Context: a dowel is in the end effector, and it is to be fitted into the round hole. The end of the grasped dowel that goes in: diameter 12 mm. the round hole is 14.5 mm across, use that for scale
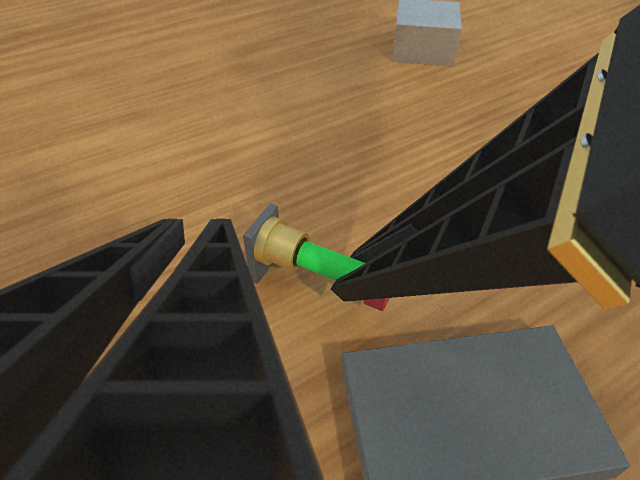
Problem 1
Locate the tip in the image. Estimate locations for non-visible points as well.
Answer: (302, 253)
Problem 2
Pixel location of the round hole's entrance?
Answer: (300, 252)
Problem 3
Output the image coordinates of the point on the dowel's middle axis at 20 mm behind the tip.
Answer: (342, 268)
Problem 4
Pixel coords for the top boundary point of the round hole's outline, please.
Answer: (305, 237)
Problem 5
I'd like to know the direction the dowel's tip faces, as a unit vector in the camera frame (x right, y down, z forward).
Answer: [-0.89, -0.33, 0.30]
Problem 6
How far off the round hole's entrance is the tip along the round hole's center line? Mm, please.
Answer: 1 mm
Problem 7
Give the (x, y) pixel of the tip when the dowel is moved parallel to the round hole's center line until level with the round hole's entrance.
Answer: (300, 252)
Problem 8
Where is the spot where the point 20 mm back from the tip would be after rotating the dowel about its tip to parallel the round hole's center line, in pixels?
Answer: (341, 268)
